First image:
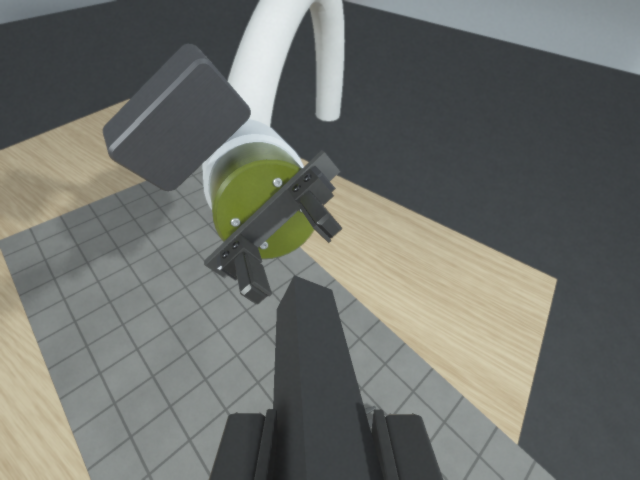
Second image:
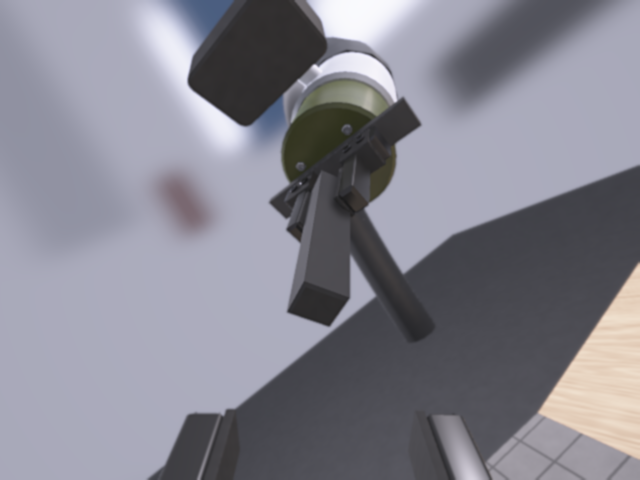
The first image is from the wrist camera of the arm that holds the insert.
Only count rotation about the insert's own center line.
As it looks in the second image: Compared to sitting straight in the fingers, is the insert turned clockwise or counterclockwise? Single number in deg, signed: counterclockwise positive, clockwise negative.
26
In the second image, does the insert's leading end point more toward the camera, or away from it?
Toward
